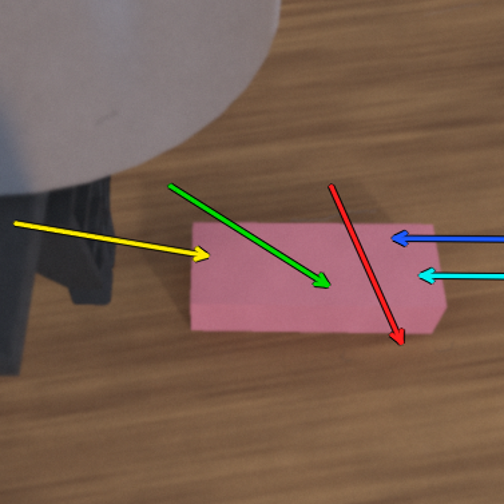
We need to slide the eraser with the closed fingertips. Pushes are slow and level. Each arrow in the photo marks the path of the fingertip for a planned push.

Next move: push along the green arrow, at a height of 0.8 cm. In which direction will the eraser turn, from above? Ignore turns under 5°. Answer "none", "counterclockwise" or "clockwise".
counterclockwise
